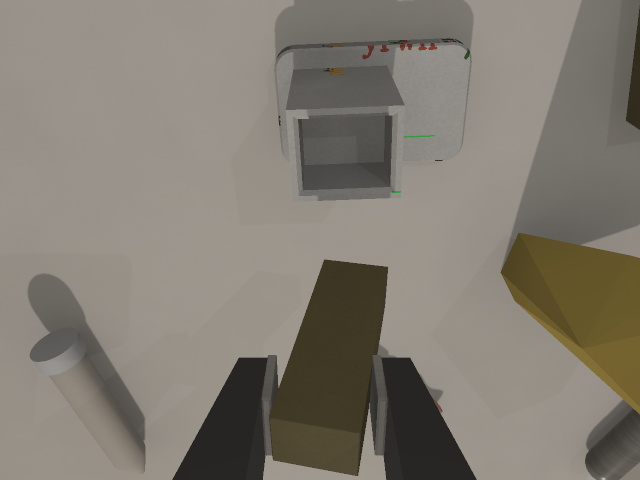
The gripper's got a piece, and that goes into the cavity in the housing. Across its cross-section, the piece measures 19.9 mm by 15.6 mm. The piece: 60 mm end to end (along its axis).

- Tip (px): x=355, y=282
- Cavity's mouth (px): x=346, y=156
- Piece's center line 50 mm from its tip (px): x=323, y=410
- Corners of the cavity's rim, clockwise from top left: x=297, y=120, x=393, y=116, x=390, y=188, x=302, y=192
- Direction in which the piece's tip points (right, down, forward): [0.20, -0.53, 0.82]
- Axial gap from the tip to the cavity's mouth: 9 mm
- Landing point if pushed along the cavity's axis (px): x=353, y=265
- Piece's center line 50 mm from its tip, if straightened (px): x=367, y=412

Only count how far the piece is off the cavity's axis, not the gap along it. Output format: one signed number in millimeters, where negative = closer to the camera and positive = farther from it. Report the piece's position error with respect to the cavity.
39

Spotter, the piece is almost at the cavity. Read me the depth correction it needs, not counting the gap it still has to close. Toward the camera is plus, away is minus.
+39 mm

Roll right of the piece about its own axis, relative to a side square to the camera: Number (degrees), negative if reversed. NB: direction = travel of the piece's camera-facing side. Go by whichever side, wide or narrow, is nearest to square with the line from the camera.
-9

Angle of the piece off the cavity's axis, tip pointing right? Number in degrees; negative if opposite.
12

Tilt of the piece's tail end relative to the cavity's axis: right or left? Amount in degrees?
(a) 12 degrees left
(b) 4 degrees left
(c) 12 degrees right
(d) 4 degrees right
a

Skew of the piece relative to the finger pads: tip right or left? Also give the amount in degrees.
Right, 11 degrees

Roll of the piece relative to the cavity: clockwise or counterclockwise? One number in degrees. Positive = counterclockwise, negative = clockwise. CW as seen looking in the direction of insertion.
-2
